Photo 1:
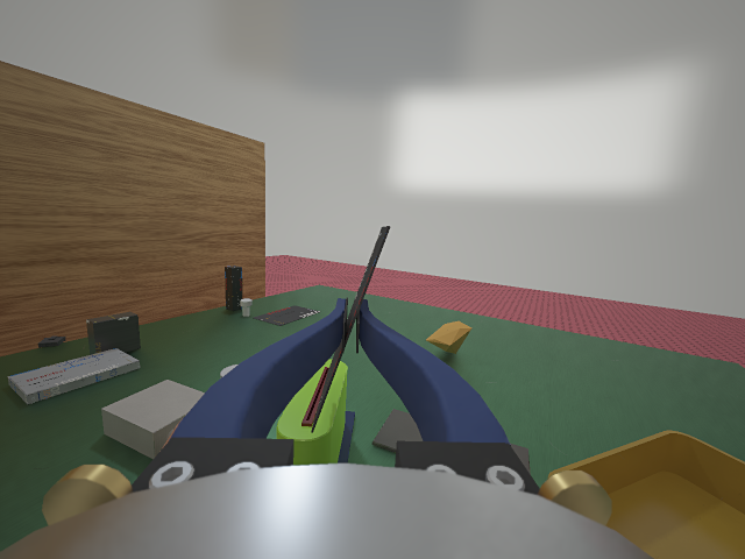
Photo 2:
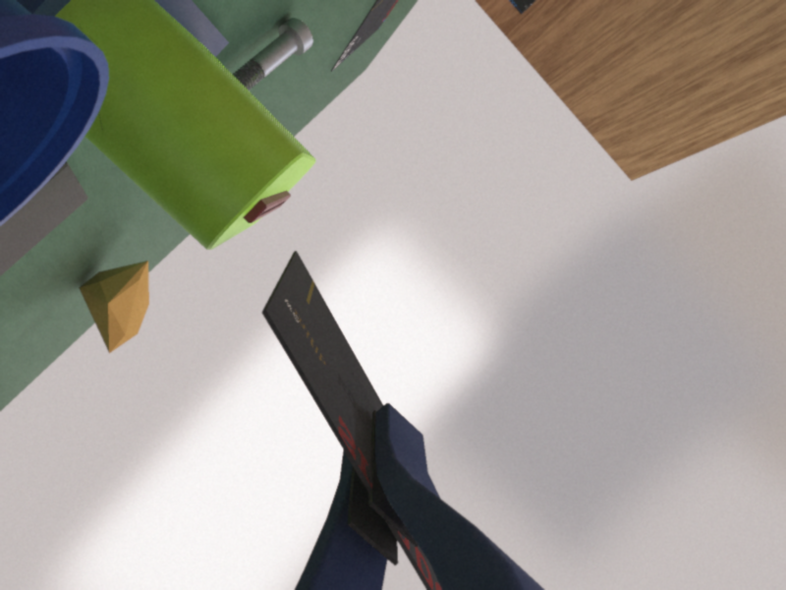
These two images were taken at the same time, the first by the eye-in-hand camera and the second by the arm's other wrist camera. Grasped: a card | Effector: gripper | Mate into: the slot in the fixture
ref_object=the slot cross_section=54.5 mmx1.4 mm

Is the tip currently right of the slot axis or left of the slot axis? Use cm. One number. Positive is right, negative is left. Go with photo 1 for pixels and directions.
0.13
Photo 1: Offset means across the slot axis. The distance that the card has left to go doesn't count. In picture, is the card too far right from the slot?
Yes
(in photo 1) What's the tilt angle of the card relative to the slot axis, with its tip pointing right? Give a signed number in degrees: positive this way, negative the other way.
-17
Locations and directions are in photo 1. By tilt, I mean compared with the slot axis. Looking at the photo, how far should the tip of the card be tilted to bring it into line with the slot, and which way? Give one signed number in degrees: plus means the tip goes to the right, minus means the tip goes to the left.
17°
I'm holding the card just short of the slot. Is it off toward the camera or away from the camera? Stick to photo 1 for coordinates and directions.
It's off toward the camera.
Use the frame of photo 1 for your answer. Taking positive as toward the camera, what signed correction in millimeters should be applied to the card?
-25.5 mm
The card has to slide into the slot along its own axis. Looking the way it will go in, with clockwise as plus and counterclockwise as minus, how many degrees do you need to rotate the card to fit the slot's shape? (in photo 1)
+3°
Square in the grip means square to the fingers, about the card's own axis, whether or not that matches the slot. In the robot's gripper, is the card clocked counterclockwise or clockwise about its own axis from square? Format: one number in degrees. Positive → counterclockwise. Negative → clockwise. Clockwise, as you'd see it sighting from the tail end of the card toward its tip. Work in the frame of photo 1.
-2
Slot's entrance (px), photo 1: x=319, y=390
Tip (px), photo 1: x=321, y=396
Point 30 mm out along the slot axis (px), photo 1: x=320, y=339
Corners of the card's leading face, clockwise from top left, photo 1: x=327, y=372, x=329, y=373, x=313, y=431, x=311, y=430
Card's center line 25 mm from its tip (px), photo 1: x=339, y=350
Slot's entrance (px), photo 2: x=274, y=207
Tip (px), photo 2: x=282, y=274
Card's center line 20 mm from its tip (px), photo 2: x=329, y=356
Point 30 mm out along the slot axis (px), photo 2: x=364, y=294
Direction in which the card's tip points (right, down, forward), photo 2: [-0.46, -0.86, -0.24]
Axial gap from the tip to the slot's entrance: 1.12 cm
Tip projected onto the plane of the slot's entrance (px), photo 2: x=241, y=235
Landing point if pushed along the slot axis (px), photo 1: x=320, y=418
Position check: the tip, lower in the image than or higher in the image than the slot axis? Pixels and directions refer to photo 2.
Lower
